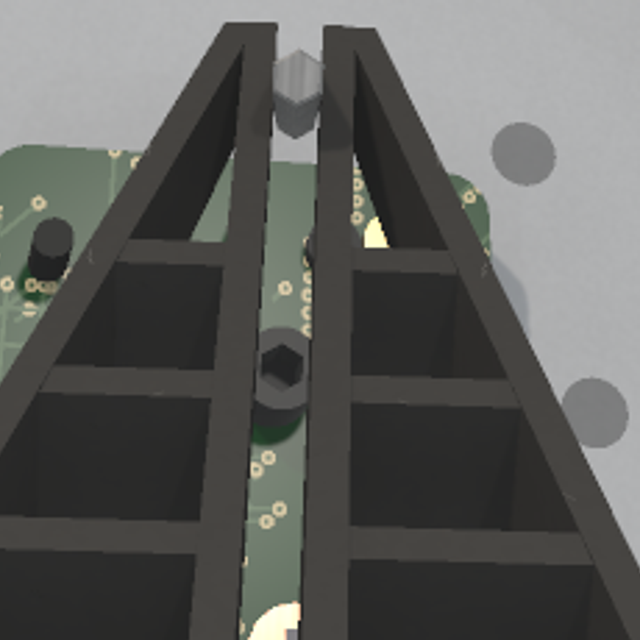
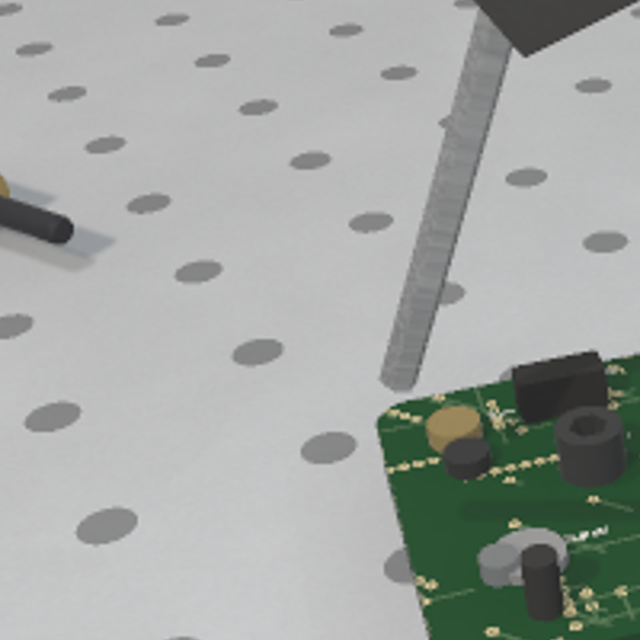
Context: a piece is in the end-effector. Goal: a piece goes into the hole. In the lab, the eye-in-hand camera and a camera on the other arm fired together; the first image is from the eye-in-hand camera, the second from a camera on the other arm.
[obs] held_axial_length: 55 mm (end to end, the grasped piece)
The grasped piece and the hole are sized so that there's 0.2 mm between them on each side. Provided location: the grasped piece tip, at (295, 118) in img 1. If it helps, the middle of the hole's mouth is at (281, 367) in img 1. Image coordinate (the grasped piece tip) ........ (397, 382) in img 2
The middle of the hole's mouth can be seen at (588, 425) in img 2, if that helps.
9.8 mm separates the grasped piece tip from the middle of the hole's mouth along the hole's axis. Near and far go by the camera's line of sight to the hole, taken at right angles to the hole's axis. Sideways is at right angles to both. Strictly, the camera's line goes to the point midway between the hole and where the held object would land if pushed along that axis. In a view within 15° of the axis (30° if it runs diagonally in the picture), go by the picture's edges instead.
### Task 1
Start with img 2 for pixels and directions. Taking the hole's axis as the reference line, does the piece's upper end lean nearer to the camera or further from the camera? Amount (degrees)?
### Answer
nearer, 6°

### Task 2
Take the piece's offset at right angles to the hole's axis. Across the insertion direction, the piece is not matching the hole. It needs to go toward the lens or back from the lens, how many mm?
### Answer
Back from the lens, 3 mm.

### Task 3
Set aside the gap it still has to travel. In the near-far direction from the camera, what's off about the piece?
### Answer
It's too near the camera.

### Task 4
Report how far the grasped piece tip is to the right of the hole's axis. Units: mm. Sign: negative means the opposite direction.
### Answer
-17

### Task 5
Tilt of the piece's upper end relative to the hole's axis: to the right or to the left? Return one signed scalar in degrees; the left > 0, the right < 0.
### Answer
-21

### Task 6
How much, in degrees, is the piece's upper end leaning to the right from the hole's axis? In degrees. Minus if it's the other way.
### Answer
+21
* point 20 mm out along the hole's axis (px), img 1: (324, 286)
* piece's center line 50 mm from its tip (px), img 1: (297, 82)
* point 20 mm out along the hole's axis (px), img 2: (569, 245)
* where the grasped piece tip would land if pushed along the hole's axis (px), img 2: (413, 468)
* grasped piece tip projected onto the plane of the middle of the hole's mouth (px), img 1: (276, 162)

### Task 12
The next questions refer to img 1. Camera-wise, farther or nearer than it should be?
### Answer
Farther

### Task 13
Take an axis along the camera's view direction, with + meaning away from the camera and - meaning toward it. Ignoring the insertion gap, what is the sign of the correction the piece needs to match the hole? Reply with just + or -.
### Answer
-

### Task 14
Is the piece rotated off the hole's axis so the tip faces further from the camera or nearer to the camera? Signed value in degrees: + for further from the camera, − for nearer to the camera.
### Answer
+22

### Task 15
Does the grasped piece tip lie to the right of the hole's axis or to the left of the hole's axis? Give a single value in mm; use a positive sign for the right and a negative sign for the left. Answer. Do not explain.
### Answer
-8

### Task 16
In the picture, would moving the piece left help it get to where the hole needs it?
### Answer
No
